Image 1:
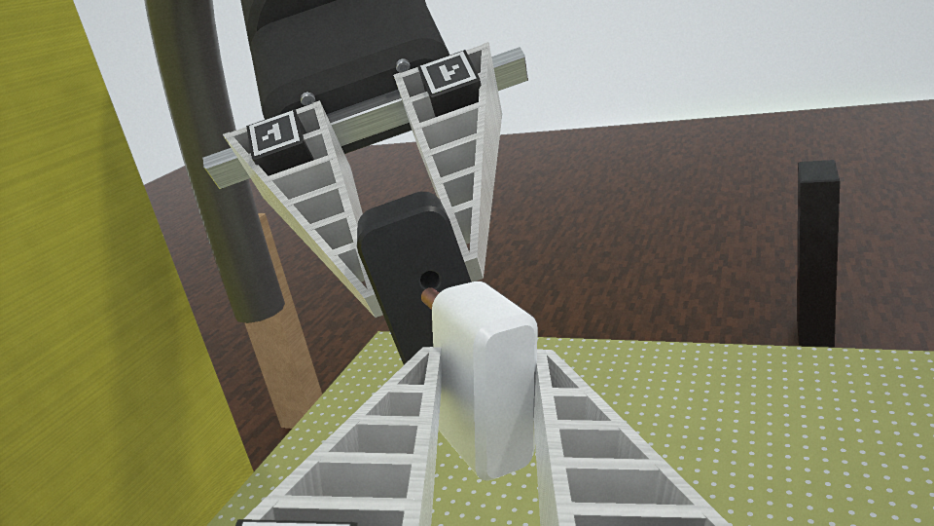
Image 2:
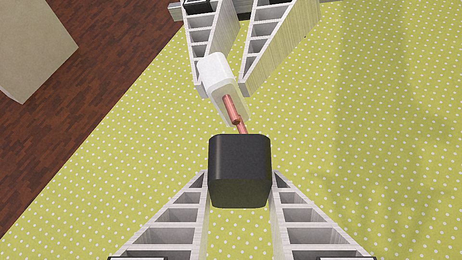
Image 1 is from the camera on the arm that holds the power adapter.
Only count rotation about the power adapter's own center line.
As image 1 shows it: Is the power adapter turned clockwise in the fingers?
no
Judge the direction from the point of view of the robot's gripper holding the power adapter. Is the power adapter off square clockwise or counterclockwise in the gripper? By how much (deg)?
2.1 deg counterclockwise
